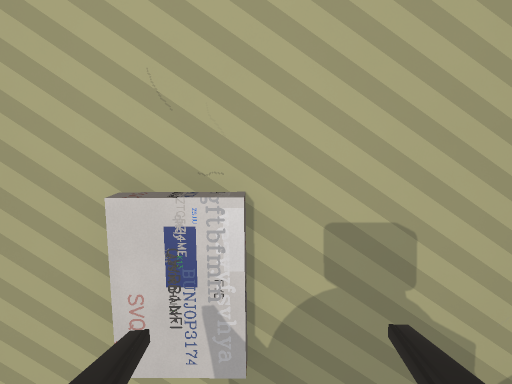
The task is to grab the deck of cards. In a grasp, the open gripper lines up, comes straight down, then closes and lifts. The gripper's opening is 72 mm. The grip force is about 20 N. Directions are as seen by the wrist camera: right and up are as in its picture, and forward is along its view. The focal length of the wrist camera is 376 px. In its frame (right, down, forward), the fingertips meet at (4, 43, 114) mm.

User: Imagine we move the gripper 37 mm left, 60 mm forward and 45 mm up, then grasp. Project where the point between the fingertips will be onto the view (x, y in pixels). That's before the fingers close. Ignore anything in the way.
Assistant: (184, 186)

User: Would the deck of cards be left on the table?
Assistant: Yes

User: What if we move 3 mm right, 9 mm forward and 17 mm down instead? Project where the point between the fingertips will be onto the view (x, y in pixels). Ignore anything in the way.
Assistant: (278, 373)

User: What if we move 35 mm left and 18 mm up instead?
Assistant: (151, 274)
